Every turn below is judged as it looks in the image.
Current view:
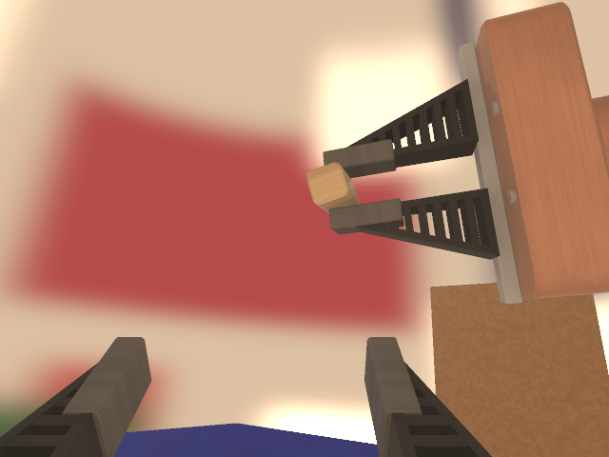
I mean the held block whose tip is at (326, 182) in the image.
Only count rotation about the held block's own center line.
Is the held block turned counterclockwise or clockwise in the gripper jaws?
Counterclockwise

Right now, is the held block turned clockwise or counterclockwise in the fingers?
Counterclockwise
